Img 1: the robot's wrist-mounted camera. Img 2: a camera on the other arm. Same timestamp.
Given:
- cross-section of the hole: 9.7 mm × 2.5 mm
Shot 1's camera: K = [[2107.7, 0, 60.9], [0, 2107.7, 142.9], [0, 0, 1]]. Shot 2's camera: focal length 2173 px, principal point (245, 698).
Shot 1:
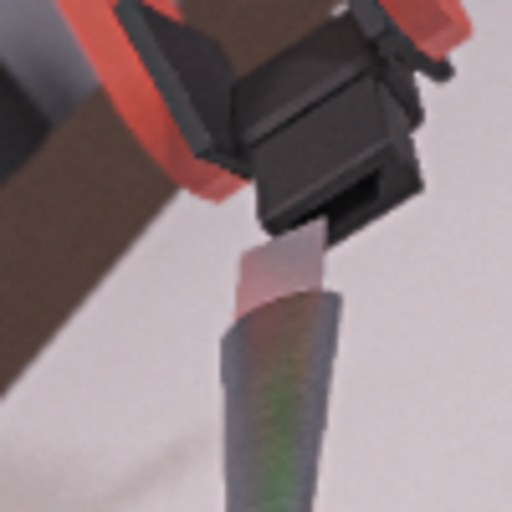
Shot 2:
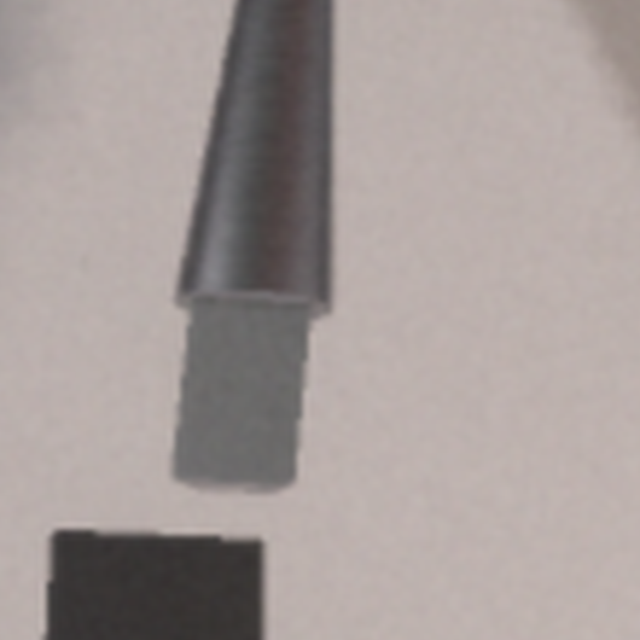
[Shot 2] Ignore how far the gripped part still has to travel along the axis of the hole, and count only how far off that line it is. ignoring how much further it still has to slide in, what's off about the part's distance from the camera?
it's too close
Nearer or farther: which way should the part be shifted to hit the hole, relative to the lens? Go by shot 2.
Farther
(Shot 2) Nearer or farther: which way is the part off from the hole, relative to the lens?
Nearer
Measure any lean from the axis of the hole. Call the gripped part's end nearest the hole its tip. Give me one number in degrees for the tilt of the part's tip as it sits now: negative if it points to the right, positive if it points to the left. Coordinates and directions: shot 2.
+4°
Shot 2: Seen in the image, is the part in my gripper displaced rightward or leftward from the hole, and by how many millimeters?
Rightward, 5 mm
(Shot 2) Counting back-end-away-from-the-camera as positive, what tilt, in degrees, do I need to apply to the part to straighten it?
2 degrees
